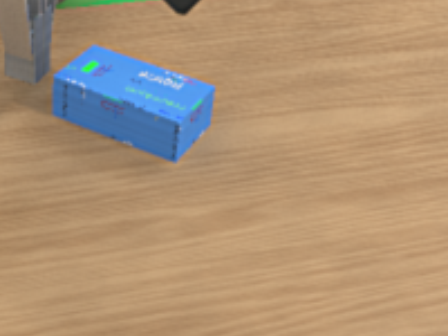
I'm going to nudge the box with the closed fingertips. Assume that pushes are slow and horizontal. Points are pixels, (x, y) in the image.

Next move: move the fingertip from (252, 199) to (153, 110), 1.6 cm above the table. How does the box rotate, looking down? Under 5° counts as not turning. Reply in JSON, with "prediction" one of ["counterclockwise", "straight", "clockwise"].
{"prediction": "straight"}
